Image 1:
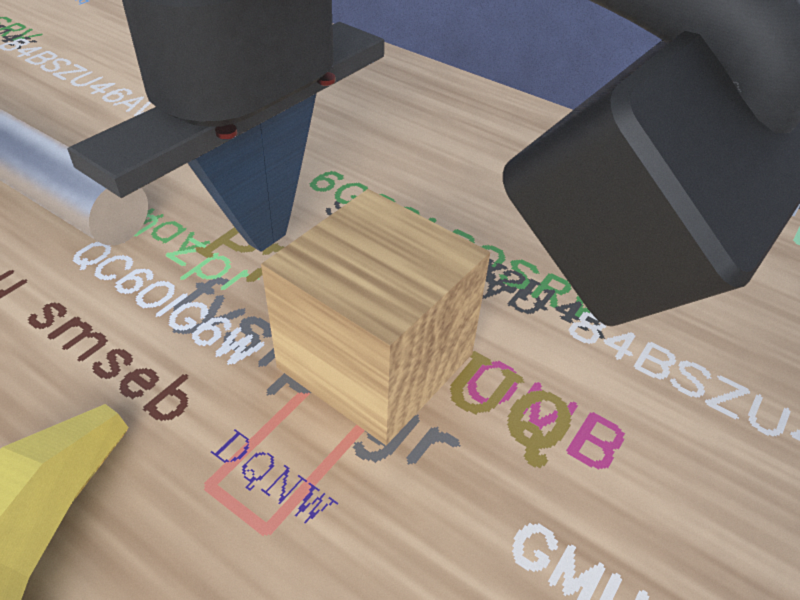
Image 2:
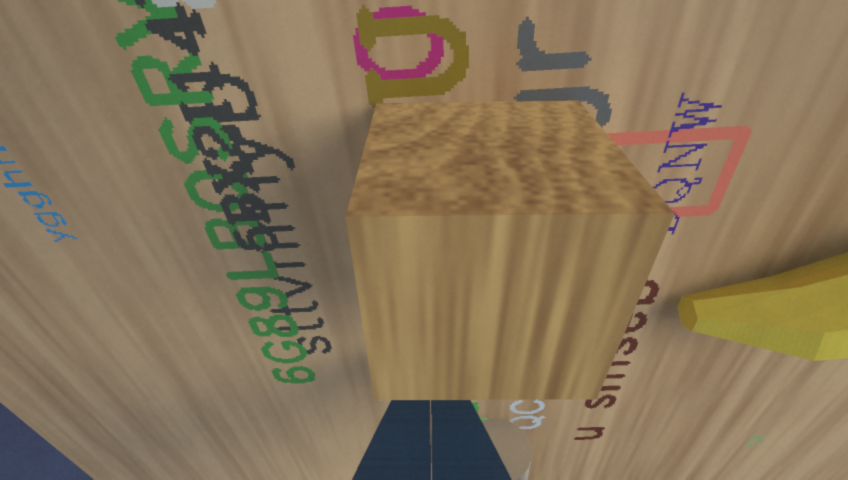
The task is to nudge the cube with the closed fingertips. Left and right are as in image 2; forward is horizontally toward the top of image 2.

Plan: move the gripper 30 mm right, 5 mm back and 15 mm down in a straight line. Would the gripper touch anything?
Yes.
